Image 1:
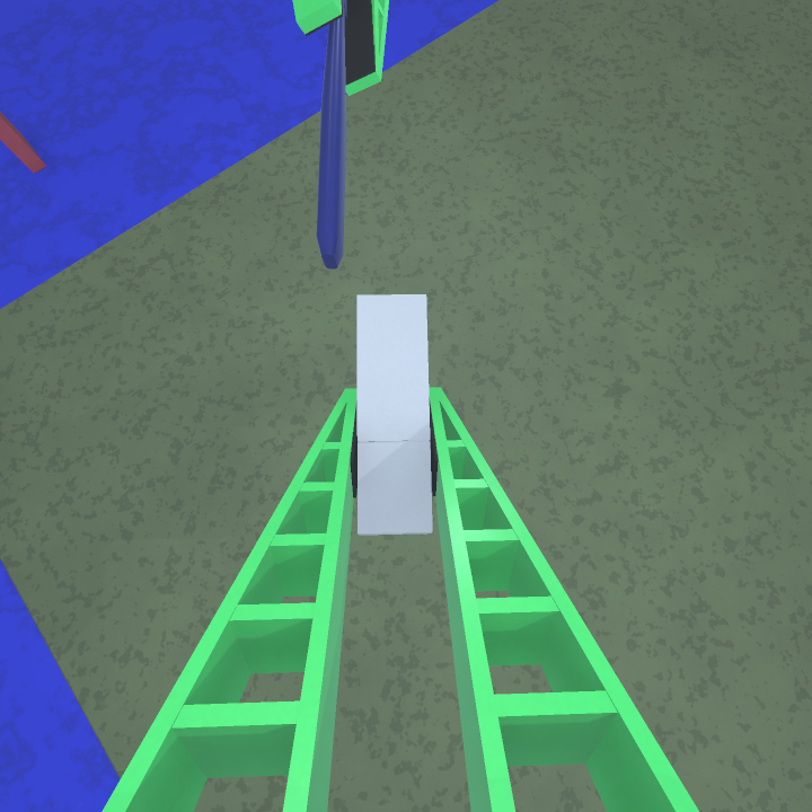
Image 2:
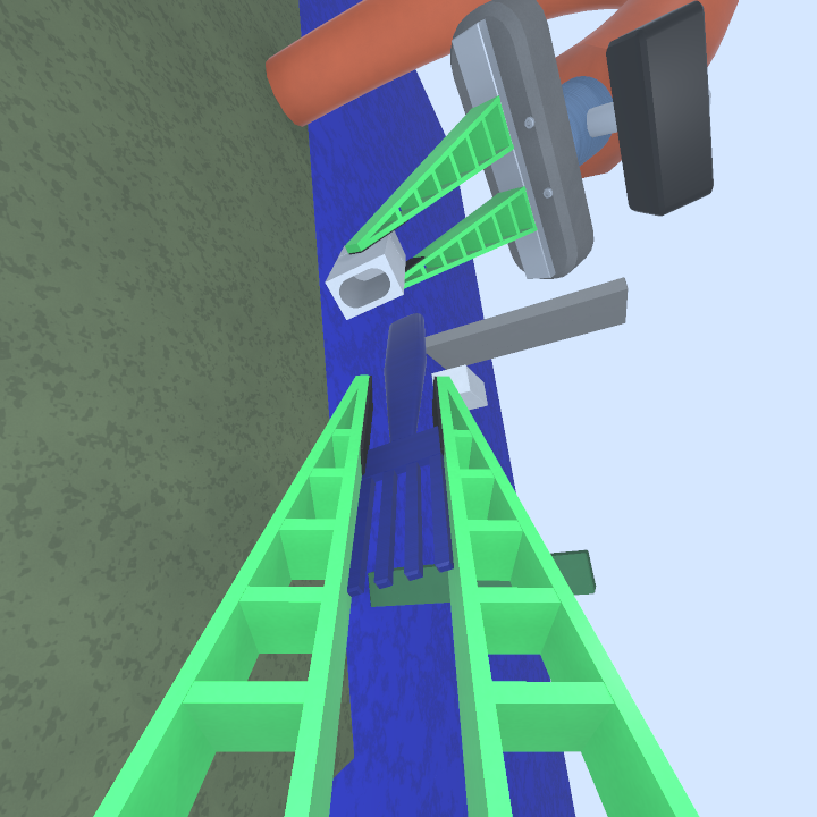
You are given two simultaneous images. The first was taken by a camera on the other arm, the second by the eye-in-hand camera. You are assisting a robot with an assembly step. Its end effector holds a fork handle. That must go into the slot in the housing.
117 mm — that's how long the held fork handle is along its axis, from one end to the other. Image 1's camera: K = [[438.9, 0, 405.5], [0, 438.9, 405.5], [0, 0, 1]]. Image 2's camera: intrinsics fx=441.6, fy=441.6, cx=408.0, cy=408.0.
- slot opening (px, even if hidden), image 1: (391, 312)
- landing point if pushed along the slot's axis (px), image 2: (406, 311)
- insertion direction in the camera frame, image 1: [0.02, 0.99, -0.14]
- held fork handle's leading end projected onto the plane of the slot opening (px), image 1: (329, 297)
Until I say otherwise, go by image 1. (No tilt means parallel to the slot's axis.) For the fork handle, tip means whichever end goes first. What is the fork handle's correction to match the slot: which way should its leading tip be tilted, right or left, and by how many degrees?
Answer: Right, 2 degrees
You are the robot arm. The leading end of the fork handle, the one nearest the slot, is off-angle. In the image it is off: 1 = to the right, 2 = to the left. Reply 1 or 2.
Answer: 2
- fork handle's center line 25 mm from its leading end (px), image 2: (405, 347)
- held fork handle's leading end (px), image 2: (406, 320)
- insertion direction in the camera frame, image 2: [0.01, -0.56, 0.83]
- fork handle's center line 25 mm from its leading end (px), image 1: (332, 170)
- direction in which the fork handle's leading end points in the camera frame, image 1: [-0.01, 0.99, -0.12]
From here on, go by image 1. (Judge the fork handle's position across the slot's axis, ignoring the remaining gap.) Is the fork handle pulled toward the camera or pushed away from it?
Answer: pulled
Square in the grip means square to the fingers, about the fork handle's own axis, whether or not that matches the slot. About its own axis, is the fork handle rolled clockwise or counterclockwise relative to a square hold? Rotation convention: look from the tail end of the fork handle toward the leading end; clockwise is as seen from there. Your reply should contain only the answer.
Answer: counterclockwise
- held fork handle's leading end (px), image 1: (329, 262)
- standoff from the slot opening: 9.5 mm
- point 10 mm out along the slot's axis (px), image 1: (391, 278)
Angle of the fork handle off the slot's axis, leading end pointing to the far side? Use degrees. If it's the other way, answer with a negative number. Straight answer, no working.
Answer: 1
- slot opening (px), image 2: (364, 288)
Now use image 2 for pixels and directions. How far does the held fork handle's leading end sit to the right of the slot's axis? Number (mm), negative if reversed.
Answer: 17.9
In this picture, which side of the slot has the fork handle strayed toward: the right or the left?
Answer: It has strayed toward the right.
